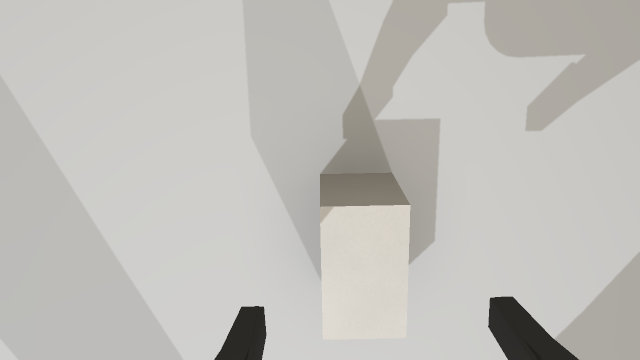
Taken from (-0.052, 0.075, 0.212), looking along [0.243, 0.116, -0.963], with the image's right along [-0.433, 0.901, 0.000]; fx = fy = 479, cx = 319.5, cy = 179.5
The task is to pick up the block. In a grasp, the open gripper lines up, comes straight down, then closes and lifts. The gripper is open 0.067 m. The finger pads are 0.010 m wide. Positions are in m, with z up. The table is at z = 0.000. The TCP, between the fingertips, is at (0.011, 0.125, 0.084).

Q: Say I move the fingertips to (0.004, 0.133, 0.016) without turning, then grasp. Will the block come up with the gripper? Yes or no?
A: Yes
